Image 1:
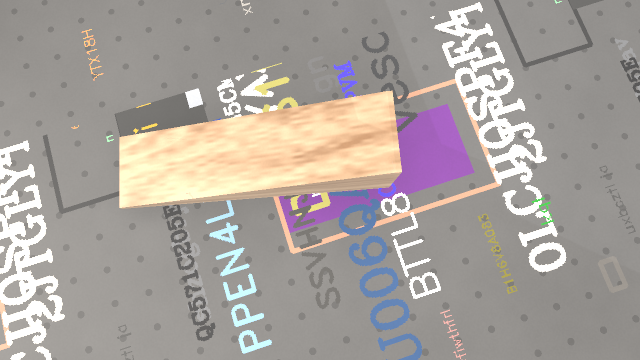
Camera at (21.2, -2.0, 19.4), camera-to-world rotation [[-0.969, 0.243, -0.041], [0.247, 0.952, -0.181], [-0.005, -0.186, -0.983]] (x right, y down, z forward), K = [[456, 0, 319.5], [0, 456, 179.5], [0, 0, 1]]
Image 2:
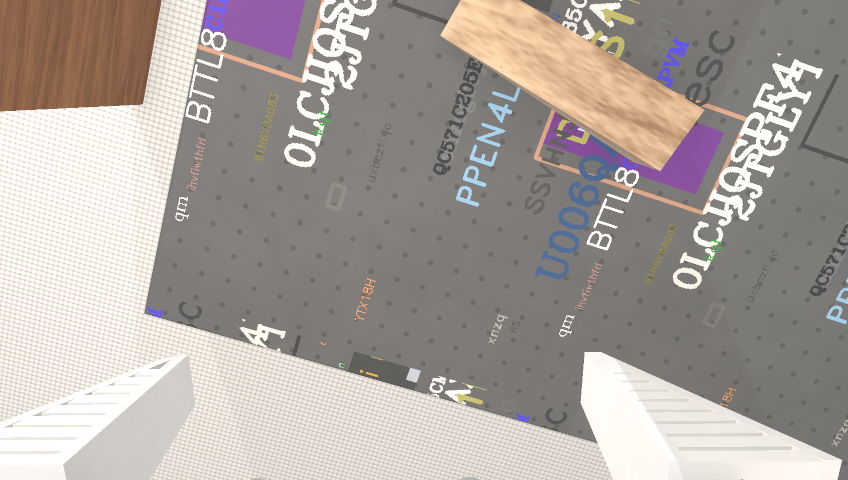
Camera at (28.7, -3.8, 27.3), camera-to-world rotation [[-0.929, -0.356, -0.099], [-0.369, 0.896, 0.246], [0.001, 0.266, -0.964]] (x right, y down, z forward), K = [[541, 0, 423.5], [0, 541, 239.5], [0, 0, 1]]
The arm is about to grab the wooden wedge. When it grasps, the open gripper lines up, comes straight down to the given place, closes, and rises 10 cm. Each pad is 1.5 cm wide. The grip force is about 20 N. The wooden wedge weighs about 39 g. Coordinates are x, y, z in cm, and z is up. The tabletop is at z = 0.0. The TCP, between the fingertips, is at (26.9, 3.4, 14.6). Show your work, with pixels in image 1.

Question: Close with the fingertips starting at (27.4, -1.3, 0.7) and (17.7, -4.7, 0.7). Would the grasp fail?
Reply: Open fingertips: (175, 323) and (388, 180)
Their height above the table: 0.7 cm
Way in: a finger hits the wooden wedge at (399, 147).
Answer: Yes.
